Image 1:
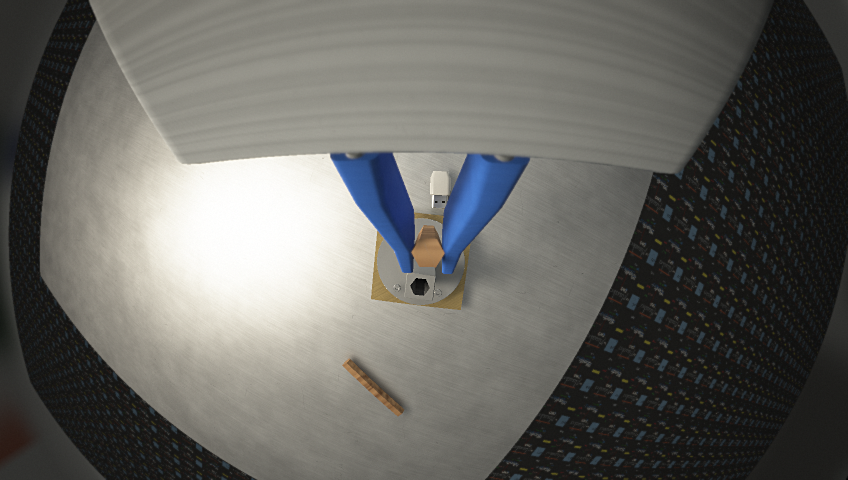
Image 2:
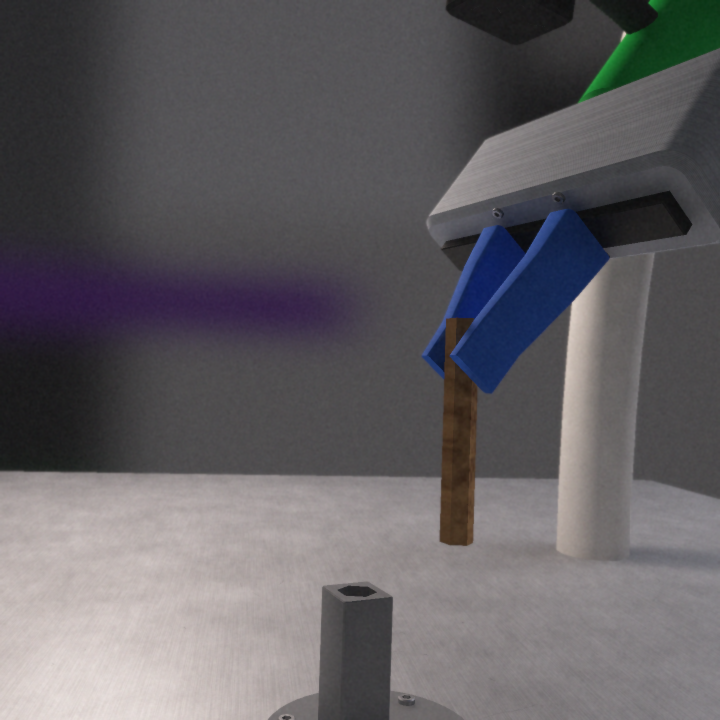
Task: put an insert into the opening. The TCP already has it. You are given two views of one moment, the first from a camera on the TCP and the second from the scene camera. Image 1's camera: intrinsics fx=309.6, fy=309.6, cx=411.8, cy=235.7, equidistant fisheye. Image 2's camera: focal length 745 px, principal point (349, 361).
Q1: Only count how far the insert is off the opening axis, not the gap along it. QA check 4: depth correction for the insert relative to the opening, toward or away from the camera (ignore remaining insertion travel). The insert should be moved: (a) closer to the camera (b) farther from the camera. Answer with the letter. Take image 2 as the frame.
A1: a
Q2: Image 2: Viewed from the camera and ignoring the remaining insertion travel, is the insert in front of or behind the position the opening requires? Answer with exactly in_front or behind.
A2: behind
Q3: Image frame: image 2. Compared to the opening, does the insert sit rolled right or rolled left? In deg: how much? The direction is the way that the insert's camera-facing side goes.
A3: 5° right
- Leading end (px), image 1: (428, 233)
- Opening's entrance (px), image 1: (420, 286)
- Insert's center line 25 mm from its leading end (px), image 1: (428, 237)
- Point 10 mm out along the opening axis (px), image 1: (419, 290)
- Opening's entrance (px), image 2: (357, 591)
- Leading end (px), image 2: (456, 542)
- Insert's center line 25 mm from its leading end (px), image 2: (458, 475)
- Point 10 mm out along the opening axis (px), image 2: (357, 562)
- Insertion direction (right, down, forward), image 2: [-0.03, 1.00, -0.02]
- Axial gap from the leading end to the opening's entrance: 14.9 mm
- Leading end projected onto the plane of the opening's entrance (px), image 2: (455, 582)
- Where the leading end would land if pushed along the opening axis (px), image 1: (428, 231)
